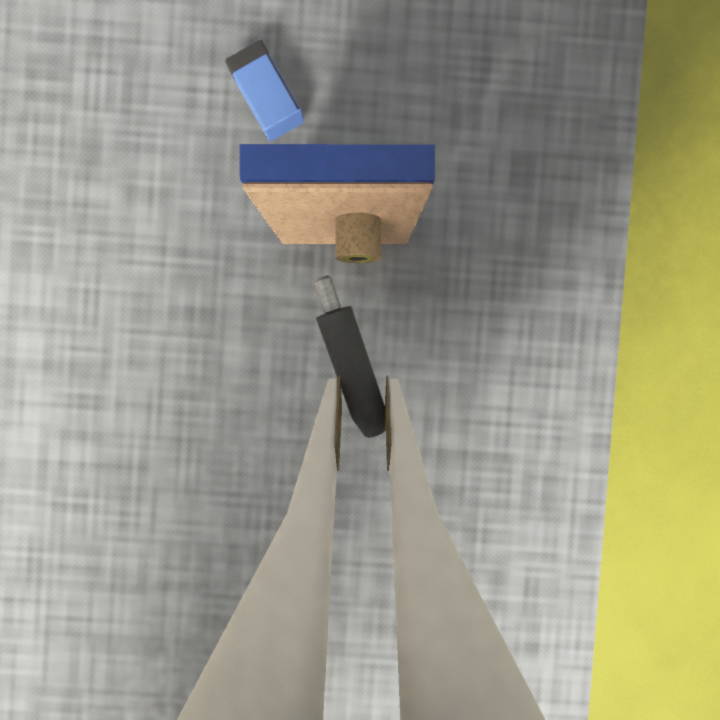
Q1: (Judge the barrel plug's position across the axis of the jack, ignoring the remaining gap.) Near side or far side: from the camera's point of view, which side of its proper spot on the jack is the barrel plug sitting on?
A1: Near side
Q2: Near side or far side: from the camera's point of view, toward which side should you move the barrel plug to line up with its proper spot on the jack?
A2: Far side
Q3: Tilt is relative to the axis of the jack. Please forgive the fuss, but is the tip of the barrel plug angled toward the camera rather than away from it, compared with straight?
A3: Yes
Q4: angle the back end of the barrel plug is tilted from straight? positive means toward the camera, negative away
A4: -10.4°
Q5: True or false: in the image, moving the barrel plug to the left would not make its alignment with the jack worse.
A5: False
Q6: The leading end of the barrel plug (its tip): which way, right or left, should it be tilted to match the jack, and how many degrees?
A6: Right, 18.8°
